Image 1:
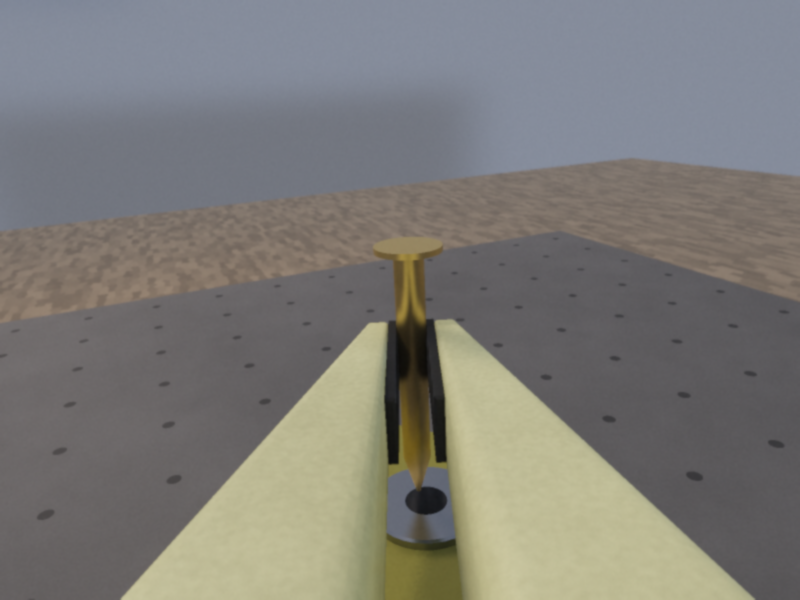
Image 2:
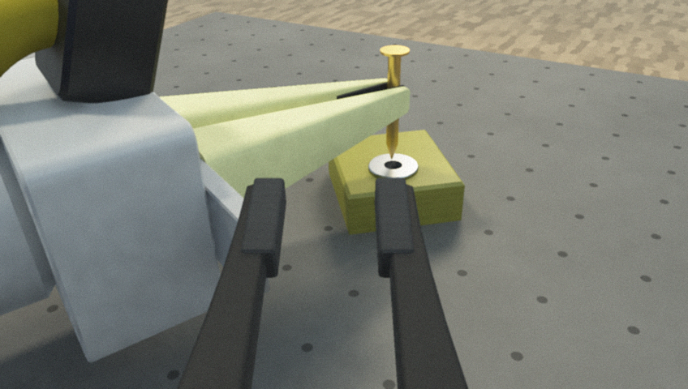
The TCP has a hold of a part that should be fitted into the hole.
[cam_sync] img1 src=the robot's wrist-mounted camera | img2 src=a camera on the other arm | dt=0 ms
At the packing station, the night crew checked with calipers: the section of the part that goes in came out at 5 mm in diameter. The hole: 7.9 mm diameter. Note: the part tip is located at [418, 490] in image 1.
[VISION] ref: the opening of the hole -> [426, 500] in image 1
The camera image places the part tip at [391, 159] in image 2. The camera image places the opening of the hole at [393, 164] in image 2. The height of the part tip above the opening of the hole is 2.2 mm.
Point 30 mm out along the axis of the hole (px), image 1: [420, 355]
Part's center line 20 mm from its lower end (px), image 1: [414, 394]
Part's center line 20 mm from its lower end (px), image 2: [392, 115]
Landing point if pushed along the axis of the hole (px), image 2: [391, 163]
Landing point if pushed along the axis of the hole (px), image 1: [419, 499]
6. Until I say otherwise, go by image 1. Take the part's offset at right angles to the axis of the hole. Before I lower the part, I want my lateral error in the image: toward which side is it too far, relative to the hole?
The left.
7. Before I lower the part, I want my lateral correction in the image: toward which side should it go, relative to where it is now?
The right.
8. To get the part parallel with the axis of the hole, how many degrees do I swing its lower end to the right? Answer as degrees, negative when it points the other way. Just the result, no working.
0
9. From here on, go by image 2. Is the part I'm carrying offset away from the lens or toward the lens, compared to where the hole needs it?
It's offset away from the lens.
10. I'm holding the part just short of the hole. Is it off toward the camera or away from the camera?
It's off away from the camera.
